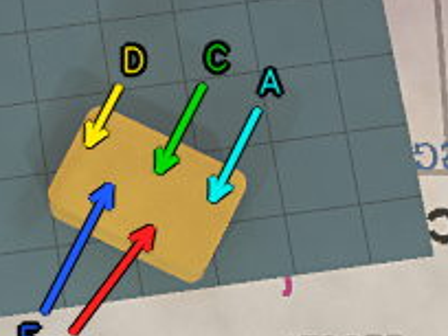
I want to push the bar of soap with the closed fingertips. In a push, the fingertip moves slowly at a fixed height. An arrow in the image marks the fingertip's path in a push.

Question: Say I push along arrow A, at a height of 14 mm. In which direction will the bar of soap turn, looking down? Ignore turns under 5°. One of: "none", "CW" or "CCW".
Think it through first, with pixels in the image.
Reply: The push goes from (257, 110) to (213, 198).
In the image, it goes mostly down.
The center of mass is at (146, 195).
The push's line passes right of the center of mass.
Pushing down, right of the center of mass, turns it clockwise.
Answer: CW
